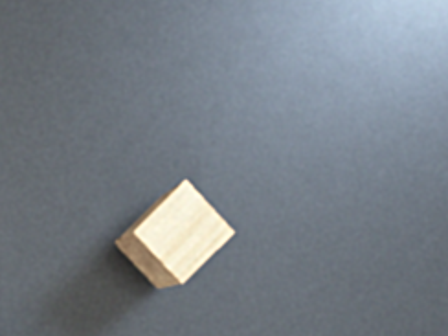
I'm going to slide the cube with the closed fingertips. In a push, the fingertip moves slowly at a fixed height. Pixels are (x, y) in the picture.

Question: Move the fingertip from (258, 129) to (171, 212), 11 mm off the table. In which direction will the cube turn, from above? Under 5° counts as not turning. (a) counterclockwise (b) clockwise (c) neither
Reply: a
